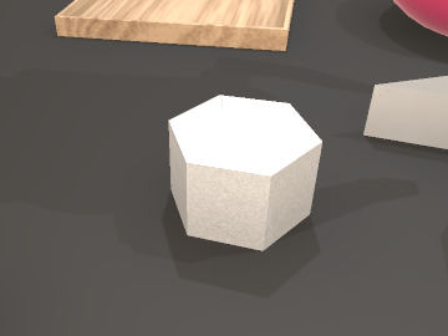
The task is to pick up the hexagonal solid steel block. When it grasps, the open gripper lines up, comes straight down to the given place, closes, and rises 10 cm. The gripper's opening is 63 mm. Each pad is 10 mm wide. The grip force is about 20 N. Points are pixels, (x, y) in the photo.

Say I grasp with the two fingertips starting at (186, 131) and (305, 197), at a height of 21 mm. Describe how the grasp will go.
It's held firmly, and lifts cleanly.
